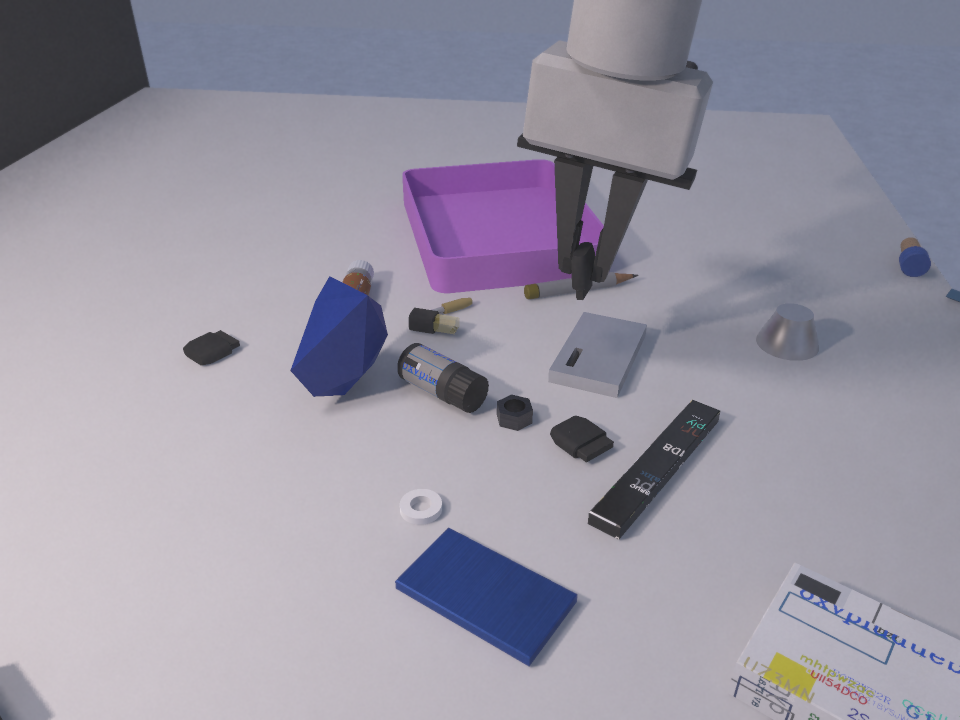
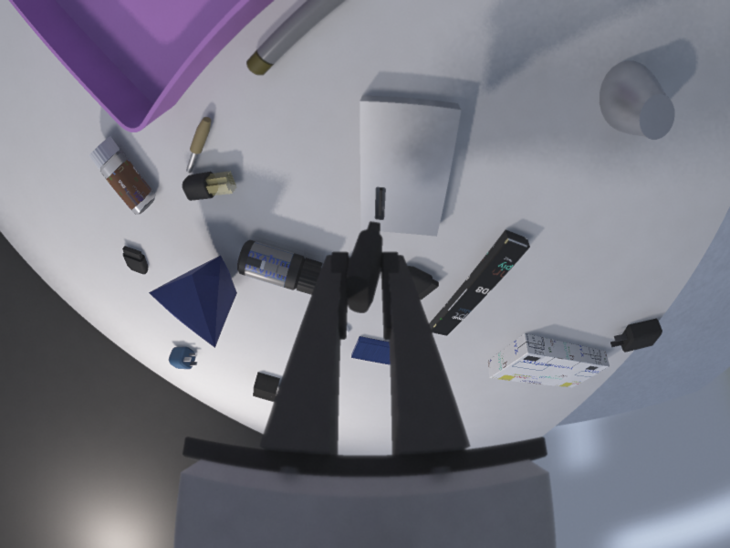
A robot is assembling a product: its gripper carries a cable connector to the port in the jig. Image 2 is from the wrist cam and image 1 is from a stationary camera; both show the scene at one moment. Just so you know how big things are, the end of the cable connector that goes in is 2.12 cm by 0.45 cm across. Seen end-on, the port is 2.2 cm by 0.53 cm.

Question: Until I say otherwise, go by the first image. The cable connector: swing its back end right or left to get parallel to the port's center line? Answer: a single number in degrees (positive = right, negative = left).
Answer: 6

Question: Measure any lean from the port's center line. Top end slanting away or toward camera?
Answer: away

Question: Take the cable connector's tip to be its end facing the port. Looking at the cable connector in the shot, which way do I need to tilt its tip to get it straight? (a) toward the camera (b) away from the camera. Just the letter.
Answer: b

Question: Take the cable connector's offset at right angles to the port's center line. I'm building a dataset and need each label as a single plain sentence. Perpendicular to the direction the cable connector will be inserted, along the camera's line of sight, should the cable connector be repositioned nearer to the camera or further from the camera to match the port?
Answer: It should be repositioned nearer to the camera.

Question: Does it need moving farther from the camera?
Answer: No.

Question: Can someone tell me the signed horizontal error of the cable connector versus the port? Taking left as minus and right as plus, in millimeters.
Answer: +3.1 mm

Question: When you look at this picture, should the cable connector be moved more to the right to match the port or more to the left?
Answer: left
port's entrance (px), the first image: [574, 357]
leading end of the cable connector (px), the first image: [584, 292]
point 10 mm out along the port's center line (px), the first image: [575, 343]
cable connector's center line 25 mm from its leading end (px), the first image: [582, 255]
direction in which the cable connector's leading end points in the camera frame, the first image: [0.11, 0.85, 0.51]
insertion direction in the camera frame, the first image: [0.00, 0.83, 0.56]
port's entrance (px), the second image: [380, 204]
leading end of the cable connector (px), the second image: [374, 241]
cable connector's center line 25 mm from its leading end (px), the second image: [360, 287]
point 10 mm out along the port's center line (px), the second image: [378, 215]
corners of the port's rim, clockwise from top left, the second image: [375, 186], [386, 187], [384, 220], [374, 219]
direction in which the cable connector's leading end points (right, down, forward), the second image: [0.23, -0.74, 0.64]
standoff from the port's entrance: 40.8 mm
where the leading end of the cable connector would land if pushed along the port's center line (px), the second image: [381, 186]
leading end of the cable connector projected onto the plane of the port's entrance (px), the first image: [580, 348]

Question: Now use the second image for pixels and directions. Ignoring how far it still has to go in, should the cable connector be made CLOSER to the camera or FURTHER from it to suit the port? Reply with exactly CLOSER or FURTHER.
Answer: FURTHER

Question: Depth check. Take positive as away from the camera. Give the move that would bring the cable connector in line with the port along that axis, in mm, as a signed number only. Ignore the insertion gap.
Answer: +11.4
